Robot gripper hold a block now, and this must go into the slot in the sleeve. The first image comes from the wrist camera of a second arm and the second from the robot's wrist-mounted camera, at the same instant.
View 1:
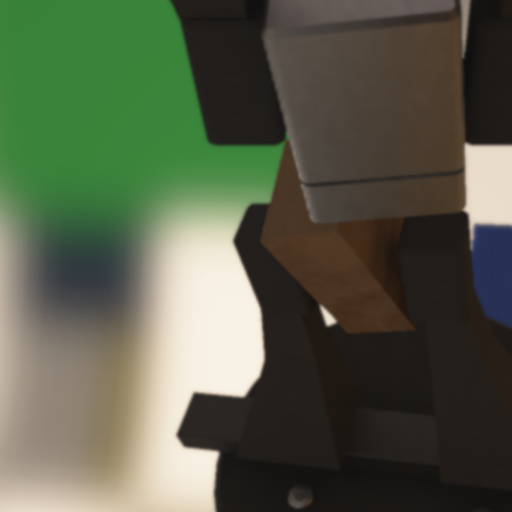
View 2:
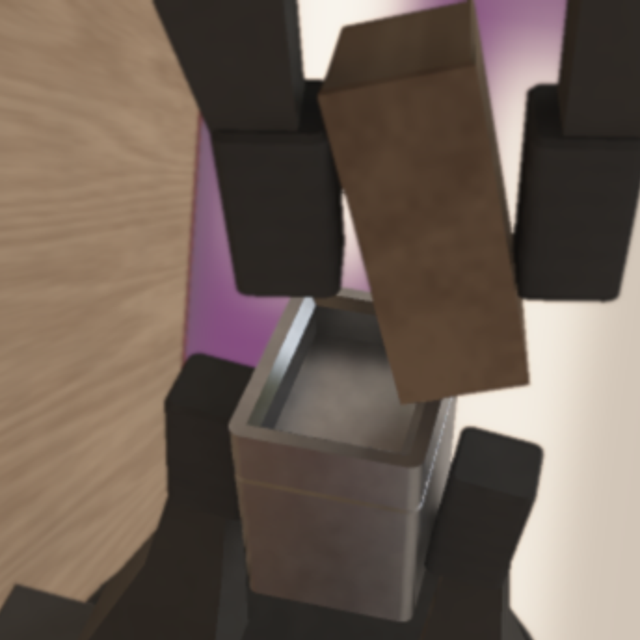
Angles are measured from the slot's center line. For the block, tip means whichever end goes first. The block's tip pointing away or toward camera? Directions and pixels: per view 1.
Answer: toward
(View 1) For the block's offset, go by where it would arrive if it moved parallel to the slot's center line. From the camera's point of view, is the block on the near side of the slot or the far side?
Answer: The far side.
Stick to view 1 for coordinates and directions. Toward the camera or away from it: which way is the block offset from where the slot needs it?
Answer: Away
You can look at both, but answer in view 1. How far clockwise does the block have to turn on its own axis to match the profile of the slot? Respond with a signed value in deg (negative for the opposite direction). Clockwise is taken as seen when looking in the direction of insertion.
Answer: 10.6
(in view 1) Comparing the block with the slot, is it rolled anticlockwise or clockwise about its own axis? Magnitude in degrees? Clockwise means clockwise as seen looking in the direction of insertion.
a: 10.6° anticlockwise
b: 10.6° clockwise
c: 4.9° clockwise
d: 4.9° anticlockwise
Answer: a
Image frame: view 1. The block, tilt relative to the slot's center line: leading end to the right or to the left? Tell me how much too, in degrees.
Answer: 16.9° left
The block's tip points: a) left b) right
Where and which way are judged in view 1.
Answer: a
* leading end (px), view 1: [309, 182]
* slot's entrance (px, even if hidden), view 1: [386, 148]
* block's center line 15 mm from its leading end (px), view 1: [358, 245]
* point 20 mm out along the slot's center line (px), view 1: [401, 257]
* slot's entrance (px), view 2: [355, 366]
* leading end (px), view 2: [465, 346]
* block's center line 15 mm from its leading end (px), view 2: [432, 190]
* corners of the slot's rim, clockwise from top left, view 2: [315, 297], [440, 319], [401, 445], [259, 419]
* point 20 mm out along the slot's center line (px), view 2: [355, 179]
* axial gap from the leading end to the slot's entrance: 4.6 mm
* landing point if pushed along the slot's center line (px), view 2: [461, 384]
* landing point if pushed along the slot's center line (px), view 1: [302, 154]
